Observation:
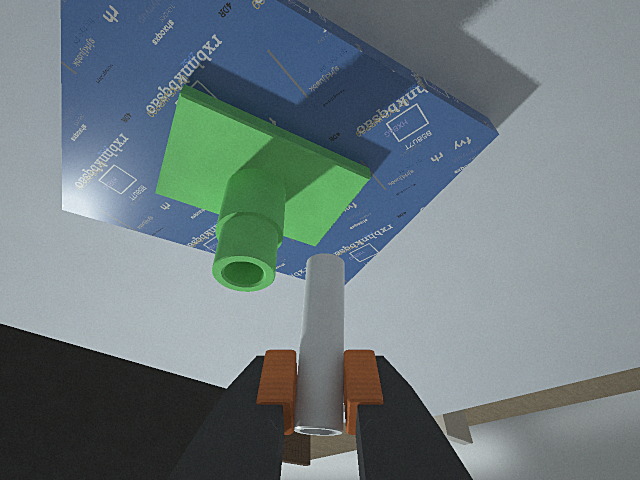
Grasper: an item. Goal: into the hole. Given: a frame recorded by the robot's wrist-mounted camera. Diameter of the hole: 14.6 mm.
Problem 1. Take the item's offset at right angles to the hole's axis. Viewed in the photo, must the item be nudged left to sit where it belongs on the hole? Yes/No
Yes

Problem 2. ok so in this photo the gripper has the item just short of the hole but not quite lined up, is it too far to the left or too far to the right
too far to the right

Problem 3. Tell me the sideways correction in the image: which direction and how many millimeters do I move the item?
Left, 28.5 mm

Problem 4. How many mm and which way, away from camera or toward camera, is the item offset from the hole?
12.8 mm toward the camera.

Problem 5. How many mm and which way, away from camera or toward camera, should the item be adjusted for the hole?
12.8 mm away from the camera.

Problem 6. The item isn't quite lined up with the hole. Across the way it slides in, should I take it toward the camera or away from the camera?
away

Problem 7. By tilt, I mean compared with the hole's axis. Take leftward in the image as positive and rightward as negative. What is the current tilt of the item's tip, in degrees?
-3°

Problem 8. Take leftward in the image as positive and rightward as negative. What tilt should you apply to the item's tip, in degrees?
3°

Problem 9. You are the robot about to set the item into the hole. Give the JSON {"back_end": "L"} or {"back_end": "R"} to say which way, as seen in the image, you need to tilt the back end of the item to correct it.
{"back_end": "R"}

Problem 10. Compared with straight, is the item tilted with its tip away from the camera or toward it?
It's tilted with its tip toward the camera.
